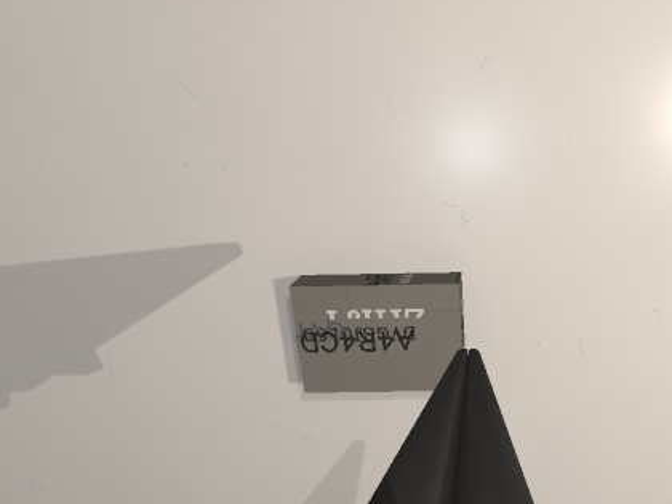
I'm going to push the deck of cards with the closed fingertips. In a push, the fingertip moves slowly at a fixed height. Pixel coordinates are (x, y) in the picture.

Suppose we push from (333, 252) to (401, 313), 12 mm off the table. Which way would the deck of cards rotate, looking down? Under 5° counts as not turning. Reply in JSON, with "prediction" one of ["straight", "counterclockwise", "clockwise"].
{"prediction": "clockwise"}
